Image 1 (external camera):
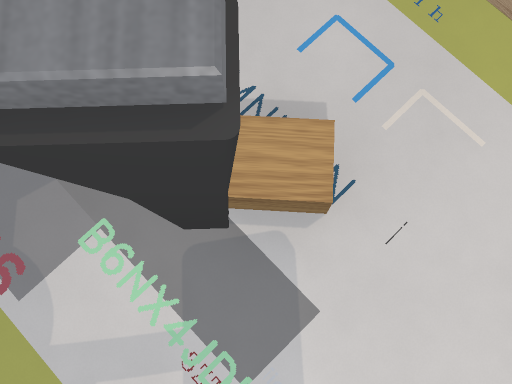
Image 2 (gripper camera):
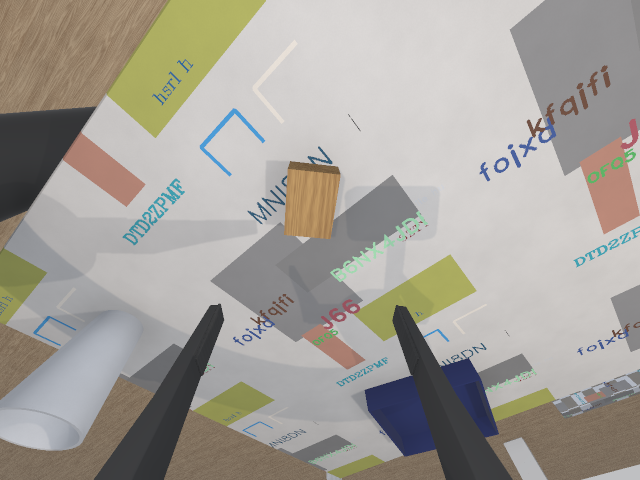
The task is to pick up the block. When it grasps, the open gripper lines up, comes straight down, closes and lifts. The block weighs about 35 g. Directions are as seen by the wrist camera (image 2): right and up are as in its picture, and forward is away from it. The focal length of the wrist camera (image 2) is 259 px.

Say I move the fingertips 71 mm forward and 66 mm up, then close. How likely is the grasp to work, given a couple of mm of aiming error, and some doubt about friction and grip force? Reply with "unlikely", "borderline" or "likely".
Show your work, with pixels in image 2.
Open fingertips: [255, 206] and [369, 208]
Their height above the table: 27 mm
Way in: clear.
Between the pads: nothing. They close 2 mm short of it.
Answer: unlikely

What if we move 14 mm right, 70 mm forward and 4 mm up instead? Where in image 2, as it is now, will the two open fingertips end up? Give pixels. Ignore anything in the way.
[272, 282] and [386, 283]

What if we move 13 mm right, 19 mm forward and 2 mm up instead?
[255, 300] and [405, 301]
